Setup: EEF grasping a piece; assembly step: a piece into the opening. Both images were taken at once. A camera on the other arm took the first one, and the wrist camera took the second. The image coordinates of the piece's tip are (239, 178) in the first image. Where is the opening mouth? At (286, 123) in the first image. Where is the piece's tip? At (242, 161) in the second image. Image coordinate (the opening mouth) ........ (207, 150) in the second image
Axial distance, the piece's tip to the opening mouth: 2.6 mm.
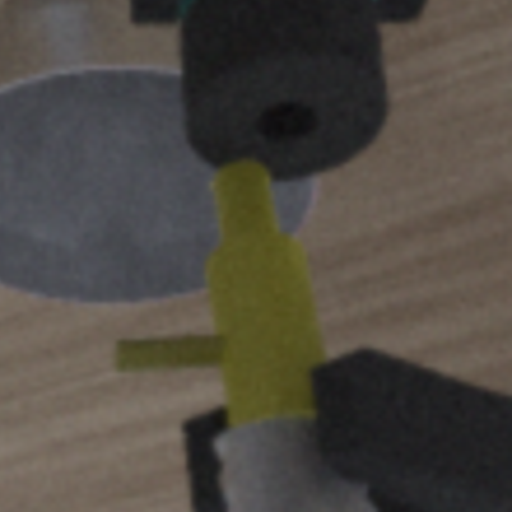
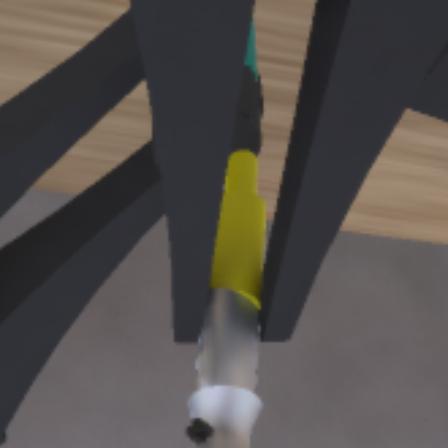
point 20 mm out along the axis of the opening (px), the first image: (303, 330)
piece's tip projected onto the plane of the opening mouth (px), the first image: (238, 153)
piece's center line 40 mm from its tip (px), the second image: (225, 390)
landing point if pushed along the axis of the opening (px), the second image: (241, 147)
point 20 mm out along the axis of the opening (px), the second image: (212, 259)
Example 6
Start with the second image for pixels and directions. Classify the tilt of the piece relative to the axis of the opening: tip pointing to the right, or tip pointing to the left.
right
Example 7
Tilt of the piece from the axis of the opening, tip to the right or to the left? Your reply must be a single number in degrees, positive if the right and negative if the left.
+6
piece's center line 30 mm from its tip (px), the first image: (294, 481)
